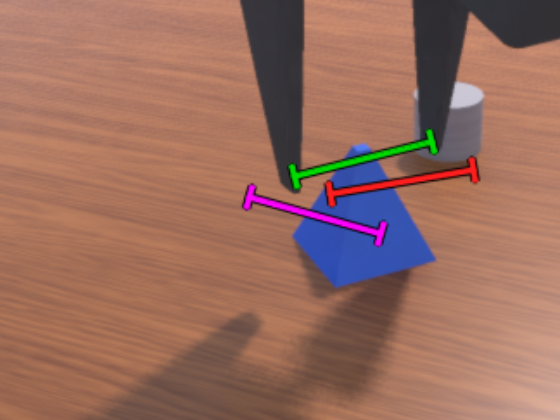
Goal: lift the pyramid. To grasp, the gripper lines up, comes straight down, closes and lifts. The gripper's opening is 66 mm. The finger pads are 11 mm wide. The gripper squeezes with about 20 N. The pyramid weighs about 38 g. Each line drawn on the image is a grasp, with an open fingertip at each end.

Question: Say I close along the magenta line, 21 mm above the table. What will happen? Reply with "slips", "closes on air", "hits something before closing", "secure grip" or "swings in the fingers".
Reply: slips
